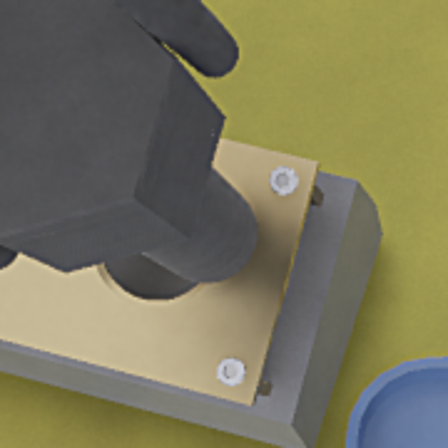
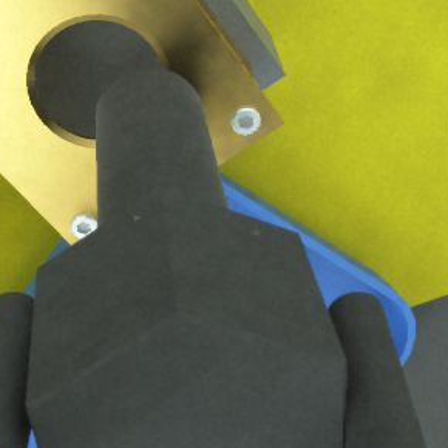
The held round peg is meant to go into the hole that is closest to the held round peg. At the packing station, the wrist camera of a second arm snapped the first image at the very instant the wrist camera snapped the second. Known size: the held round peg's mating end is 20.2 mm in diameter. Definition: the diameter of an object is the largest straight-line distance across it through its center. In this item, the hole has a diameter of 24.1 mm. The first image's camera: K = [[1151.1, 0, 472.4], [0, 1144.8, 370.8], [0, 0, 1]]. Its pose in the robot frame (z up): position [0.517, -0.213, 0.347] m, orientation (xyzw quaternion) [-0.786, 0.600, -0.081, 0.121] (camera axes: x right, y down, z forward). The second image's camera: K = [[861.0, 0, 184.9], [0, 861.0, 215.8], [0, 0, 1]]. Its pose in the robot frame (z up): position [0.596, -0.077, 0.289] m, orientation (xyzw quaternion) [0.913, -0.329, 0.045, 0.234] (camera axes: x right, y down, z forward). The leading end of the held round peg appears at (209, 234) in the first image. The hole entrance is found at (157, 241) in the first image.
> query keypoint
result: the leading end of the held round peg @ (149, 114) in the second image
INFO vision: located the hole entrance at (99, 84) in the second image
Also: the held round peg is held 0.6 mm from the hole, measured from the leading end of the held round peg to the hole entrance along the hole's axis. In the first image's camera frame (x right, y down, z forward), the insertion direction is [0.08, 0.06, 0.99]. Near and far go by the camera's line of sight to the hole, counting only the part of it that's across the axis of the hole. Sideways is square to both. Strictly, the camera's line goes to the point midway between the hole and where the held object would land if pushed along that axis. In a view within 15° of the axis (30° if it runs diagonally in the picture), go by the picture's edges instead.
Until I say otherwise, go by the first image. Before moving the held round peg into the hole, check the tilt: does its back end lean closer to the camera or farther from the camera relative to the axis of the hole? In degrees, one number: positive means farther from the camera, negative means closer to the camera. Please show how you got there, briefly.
Tip at (209, 234)
50 mm back along its center line: (123, 167)
If it were straight, that would be at (110, 176)
The difference has a component of 6.1 px closer to the camera
At about 6.14 px/mm, that's 6.1 / 6.14 = 1.0 mm
Its back end leans asin(1.0 / 50) = 1° that way, so its tip points farther from the camera
Final answer: -1
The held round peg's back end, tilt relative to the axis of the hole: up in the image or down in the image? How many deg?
3 degrees up
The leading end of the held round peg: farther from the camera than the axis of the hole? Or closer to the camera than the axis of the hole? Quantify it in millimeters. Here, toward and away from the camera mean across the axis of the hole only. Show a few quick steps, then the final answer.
The first image: tip at (209, 234), hole at (157, 241)
The second image: tip at (149, 114), hole at (99, 84)
Let g be the gap along the axis, d the offset away from the first image's camera, and s the offset downward in the first image
s ≈ -6.1 mm
In the first image it looks -8.3 mm out along the axis: 0.38 g + 0.93 d + 0.03 s = -8.3
In the second image it looks 4.6 mm out along the axis: 0.4 g - 0.8 d + 0.45 s = 4.6
Solving: g = 0.5 mm, d = -8.9 mm
Final answer: 8.9 mm closer
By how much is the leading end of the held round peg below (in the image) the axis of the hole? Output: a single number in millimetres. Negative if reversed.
-6.1
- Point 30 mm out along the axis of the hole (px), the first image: (96, 211)
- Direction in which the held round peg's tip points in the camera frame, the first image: [0.04, 0.09, 0.99]
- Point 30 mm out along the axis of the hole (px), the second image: (92, 162)
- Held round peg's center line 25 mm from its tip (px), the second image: (158, 180)
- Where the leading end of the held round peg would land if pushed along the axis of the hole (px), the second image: (149, 113)
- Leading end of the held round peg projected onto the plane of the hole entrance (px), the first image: (210, 235)
